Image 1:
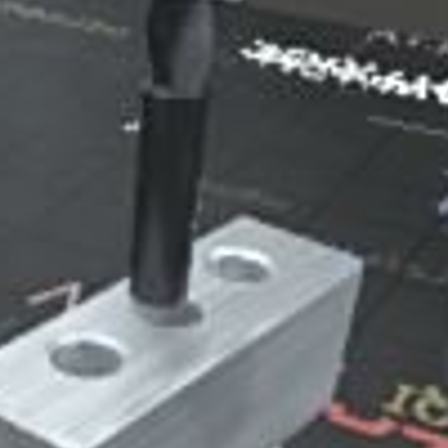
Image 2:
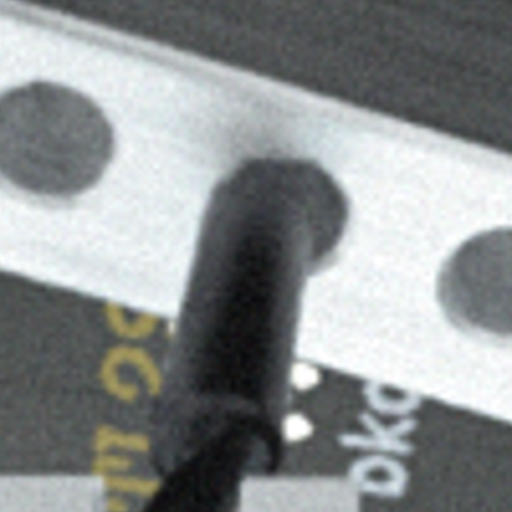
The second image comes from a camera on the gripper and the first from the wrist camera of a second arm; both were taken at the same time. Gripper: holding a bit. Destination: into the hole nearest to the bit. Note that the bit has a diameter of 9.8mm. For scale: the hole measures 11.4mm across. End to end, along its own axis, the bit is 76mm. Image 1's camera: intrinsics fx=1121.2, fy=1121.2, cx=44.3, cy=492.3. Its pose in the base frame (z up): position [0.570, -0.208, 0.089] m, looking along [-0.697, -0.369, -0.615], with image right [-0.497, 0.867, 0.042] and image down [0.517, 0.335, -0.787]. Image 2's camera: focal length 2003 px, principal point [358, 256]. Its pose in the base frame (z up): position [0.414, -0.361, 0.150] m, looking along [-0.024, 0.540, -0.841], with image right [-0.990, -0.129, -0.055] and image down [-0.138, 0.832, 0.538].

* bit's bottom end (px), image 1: [158, 296]
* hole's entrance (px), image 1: [168, 306]
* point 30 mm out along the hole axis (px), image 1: [190, 125]
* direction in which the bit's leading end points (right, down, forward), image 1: [-0.02, 0.80, 0.60]
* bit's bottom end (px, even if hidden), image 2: [258, 218]
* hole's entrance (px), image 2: [281, 218]
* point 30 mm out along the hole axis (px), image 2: [246, 429]
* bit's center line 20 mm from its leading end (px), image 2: [234, 347]
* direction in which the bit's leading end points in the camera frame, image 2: [0.05, -0.51, 0.86]
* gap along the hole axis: 2.4 mm
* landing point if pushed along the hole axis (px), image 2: [261, 204]
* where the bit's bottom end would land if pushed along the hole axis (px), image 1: [156, 309]

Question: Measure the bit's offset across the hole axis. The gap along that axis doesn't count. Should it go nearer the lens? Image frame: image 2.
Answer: No

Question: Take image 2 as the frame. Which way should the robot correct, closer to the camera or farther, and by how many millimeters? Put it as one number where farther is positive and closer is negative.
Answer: +1.1 mm

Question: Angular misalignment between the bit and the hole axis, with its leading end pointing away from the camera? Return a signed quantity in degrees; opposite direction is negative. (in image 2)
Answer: 2
